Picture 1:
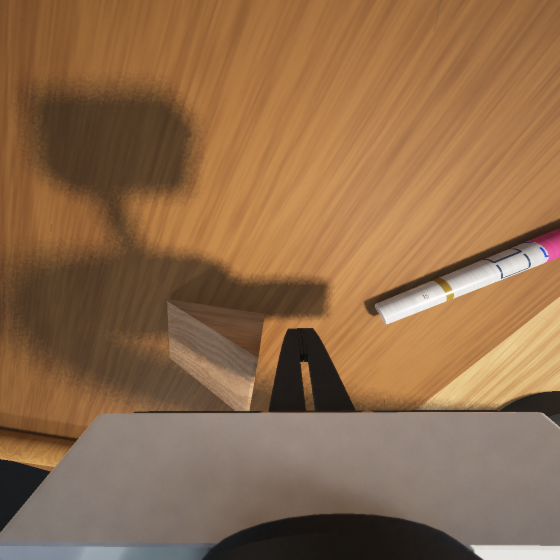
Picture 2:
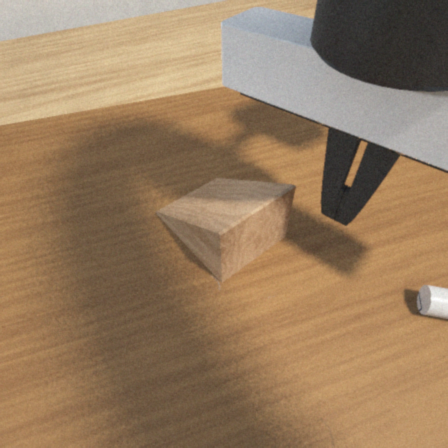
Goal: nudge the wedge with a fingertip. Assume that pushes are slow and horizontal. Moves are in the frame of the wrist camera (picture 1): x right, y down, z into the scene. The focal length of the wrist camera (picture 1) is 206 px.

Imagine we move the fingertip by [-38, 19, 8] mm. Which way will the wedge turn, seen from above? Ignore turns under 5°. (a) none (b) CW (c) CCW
c

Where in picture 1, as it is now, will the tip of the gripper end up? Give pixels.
[241, 355]
